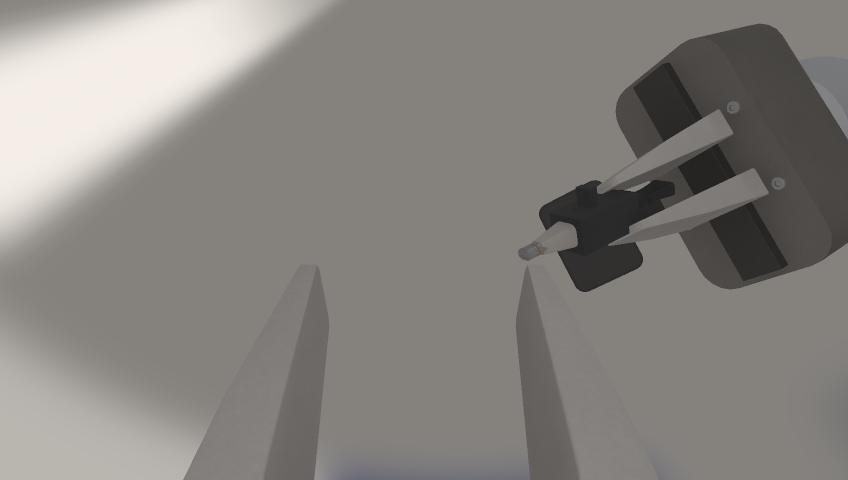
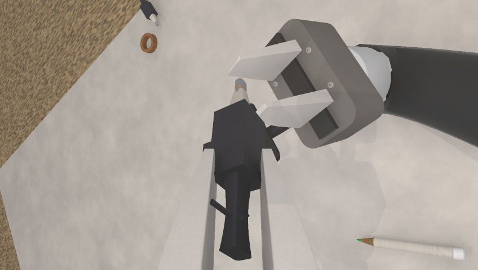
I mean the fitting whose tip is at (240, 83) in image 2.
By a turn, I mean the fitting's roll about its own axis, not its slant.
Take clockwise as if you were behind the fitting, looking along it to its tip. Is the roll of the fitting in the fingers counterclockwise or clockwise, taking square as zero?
Counterclockwise
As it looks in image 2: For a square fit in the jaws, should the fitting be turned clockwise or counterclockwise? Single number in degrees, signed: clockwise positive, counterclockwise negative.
32
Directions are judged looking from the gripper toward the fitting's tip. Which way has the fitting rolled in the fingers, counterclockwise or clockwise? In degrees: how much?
Counterclockwise, 32°
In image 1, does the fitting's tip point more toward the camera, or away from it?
Toward
